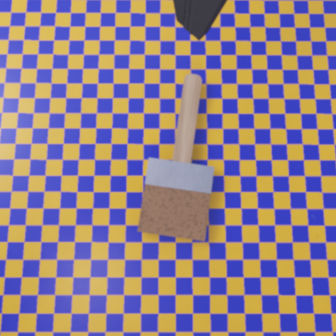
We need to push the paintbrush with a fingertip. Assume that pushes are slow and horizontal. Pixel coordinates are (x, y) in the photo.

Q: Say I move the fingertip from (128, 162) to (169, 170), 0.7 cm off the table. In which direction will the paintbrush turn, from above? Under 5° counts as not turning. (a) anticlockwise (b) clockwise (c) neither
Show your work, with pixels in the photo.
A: In the photo, it goes mostly right.
The center of mass is at (179, 172).
The push's line passes through the center of mass.
Pushing right, through the center of mass, slides it with almost no turn.
Answer: c
